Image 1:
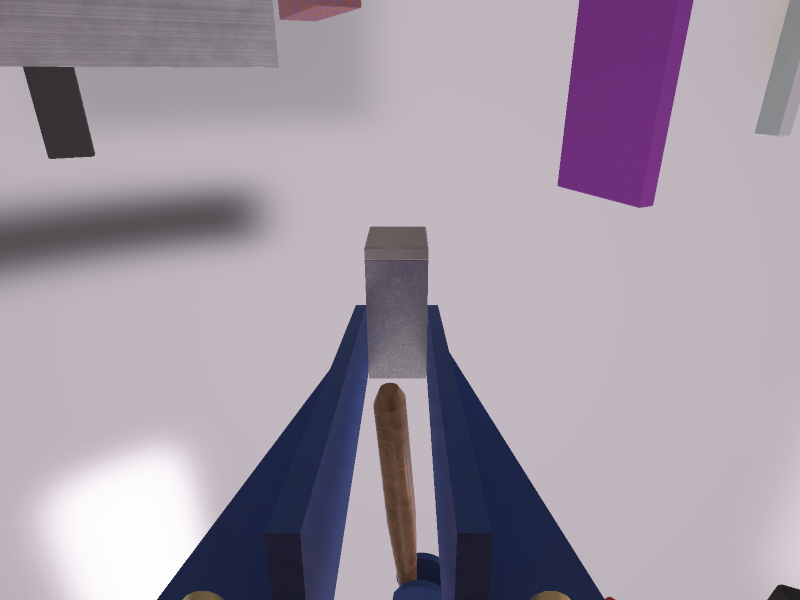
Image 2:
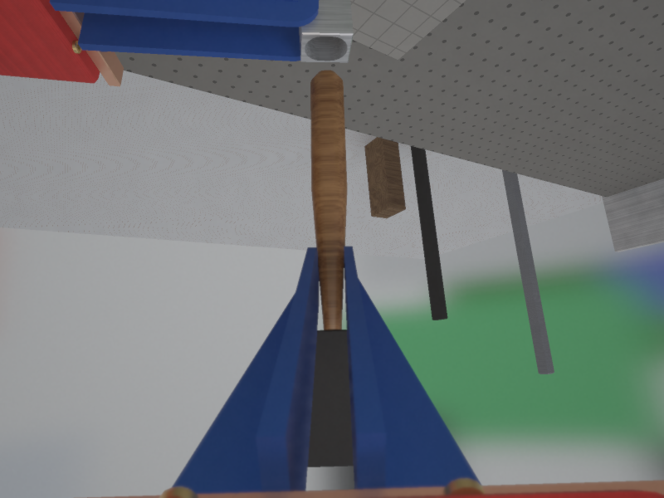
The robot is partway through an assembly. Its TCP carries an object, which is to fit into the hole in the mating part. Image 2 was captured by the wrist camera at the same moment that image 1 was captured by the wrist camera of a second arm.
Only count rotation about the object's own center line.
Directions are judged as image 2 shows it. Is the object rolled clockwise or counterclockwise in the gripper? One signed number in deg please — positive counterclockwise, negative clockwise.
0

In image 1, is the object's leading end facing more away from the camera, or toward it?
toward

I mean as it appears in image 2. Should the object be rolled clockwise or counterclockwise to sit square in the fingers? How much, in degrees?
0 degrees

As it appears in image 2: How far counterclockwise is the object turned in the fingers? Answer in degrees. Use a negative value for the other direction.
0
